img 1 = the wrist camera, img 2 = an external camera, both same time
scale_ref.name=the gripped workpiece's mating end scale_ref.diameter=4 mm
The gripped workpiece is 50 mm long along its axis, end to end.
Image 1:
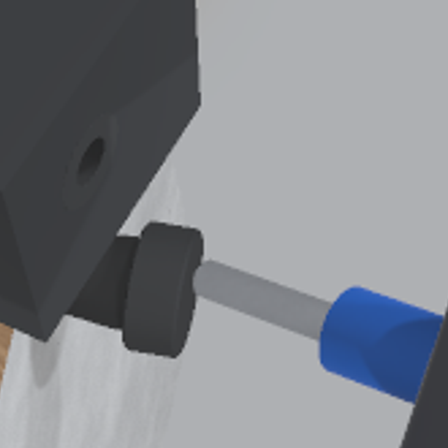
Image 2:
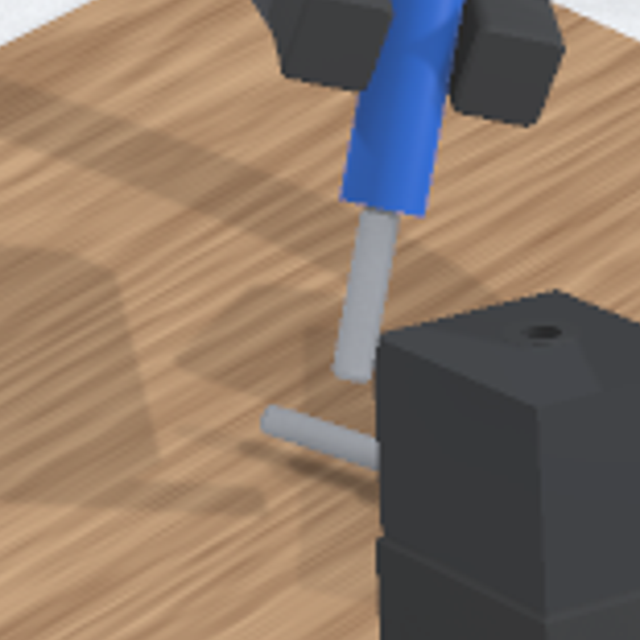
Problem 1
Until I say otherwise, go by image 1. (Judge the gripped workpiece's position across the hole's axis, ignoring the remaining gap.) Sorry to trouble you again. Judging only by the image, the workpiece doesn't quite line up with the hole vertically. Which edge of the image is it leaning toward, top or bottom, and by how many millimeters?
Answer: Bottom, 5.5 mm
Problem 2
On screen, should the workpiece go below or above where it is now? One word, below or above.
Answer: above
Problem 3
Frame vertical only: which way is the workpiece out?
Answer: Toward the bottom
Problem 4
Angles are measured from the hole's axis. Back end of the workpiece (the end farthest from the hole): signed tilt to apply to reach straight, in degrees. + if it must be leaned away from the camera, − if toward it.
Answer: 21°
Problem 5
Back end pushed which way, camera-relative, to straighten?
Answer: Away from the camera.
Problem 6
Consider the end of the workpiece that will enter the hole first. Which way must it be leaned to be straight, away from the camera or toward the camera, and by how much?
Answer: Toward the camera, 21°
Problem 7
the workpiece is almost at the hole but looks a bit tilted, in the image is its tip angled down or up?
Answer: its tip is angled down.
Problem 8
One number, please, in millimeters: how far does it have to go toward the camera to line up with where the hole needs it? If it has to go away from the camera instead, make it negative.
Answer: +32.2 mm
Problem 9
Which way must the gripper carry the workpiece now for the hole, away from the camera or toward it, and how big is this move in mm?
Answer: Toward the camera, 32.2 mm.
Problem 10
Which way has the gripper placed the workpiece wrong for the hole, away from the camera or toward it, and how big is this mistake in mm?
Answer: Away from the camera, 32.2 mm.
